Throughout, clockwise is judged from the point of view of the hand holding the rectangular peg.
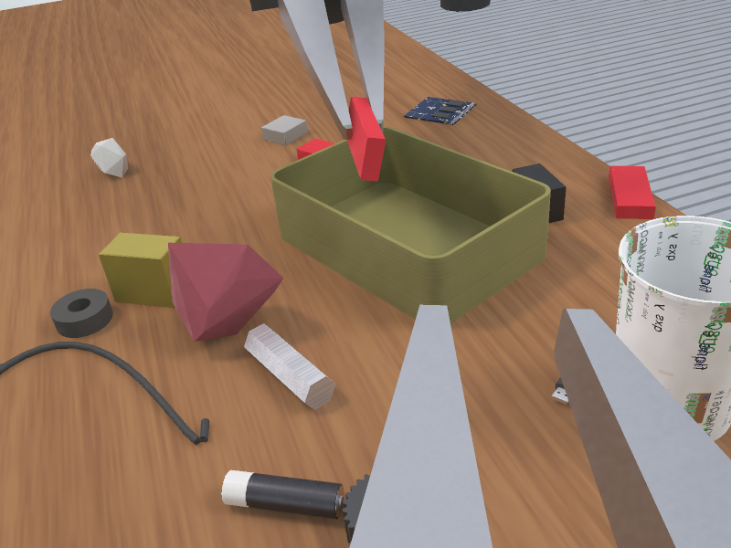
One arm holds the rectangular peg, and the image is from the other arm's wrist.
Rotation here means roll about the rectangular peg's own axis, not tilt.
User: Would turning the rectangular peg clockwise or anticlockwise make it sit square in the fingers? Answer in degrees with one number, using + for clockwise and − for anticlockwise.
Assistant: +15
